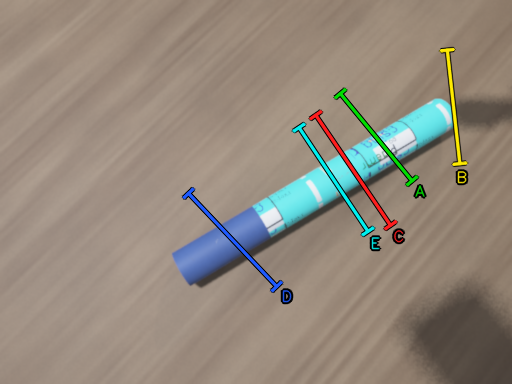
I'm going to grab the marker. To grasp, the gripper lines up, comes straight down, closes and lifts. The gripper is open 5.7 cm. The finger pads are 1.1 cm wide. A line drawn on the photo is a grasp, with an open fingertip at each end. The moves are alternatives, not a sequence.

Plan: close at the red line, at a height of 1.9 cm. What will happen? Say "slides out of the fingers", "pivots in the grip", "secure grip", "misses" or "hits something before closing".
misses

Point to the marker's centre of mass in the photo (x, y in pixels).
(317, 188)

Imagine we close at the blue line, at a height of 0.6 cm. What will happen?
It's held firmly, and lifts cleanly.

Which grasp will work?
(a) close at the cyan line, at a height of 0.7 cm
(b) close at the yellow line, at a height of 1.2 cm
(a)
